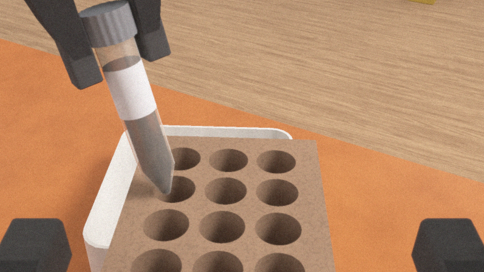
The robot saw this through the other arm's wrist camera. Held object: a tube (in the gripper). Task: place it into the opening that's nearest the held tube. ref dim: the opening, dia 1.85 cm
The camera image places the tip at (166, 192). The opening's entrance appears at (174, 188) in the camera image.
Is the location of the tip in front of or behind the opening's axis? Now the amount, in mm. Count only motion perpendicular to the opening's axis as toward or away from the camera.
In front, 3 mm

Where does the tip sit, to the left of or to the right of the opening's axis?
Left

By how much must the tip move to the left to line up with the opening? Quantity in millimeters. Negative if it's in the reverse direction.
-3

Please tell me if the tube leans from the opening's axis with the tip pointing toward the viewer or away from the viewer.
Toward

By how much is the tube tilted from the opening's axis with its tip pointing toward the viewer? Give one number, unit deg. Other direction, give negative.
7

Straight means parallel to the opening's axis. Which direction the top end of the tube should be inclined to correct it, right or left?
It should be inclined to the right.

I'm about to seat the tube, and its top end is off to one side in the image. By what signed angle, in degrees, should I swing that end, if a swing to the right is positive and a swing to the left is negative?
12°

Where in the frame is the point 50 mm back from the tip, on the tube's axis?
(129, 87)

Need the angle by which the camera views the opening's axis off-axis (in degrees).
51 degrees

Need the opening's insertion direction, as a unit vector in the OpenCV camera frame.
[-0.01, 0.83, 0.56]

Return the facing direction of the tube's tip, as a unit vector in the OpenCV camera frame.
[0.20, 0.85, 0.49]

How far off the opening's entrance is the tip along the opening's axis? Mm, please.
1 mm

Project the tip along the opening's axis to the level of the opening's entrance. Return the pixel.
(166, 193)

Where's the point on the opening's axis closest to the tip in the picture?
(174, 187)
